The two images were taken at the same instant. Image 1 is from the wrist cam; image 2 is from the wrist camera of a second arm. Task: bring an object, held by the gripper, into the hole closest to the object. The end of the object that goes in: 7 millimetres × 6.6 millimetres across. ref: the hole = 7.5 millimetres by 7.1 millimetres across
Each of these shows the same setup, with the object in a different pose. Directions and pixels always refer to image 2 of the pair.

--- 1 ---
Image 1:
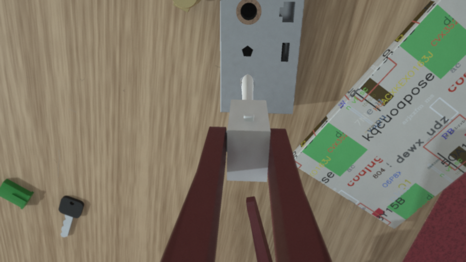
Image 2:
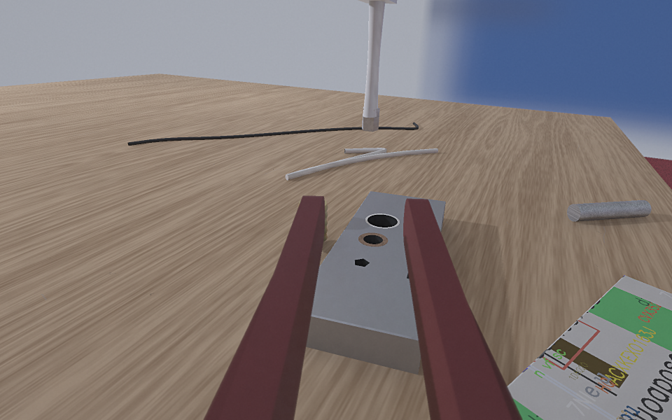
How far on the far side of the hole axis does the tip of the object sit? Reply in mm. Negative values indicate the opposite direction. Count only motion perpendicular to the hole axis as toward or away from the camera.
0.0

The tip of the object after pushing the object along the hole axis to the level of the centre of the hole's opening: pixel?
[361, 262]

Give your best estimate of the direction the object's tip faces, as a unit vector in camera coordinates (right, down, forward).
[-0.03, 0.92, 0.39]

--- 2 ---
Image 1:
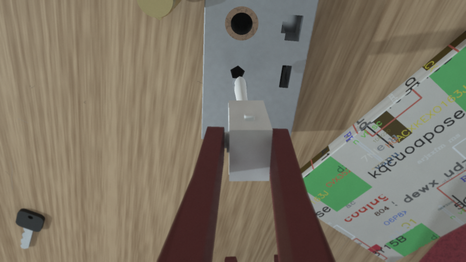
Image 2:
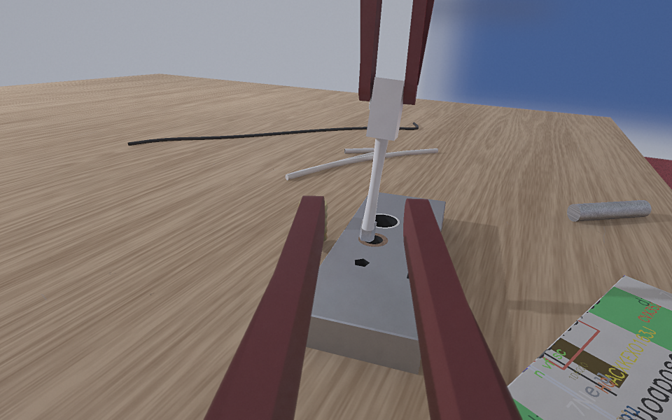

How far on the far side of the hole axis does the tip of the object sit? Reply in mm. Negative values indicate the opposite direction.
-0.3

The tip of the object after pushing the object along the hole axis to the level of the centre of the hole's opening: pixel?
[364, 263]

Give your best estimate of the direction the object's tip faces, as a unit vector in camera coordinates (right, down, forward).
[-0.13, 0.95, 0.28]

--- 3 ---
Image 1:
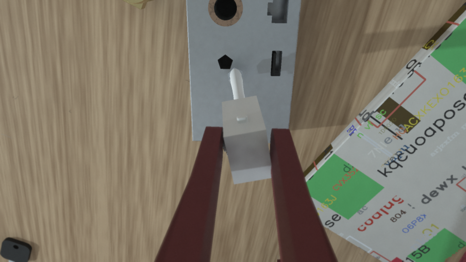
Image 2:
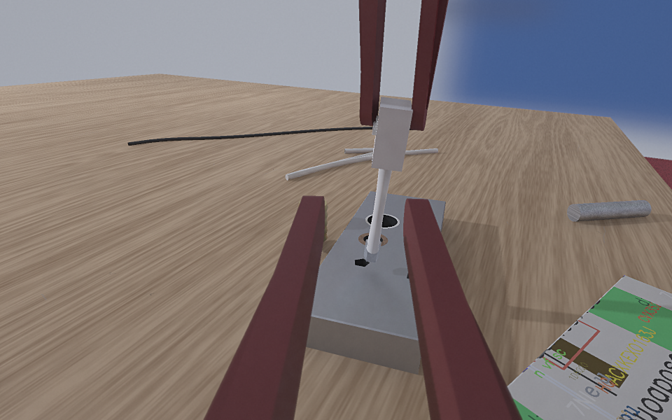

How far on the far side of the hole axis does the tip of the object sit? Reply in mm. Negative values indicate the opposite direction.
-5.2

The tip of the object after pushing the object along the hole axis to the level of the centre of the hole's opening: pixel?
[370, 269]

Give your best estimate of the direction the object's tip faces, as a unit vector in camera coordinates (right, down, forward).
[-0.10, 0.88, 0.46]

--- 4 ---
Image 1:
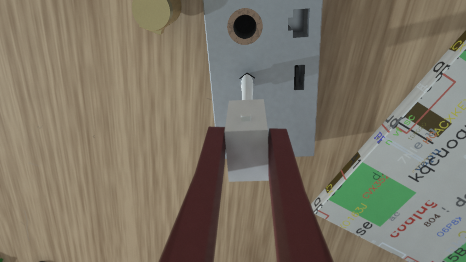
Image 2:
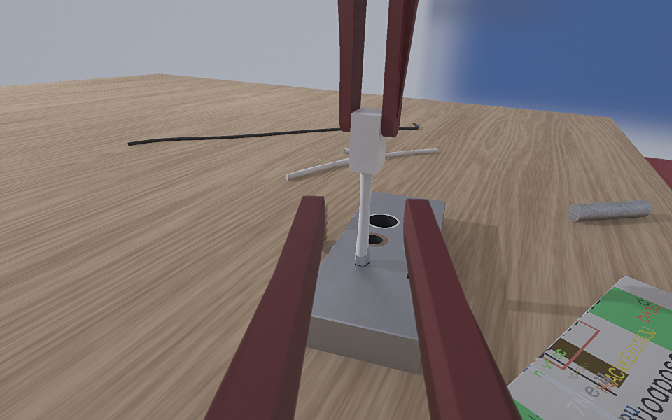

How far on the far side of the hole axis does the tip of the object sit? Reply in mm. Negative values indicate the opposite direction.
-0.2

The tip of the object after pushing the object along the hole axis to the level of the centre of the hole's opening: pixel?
[361, 262]

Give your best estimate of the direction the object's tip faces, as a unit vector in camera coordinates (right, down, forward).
[-0.04, 0.92, 0.39]
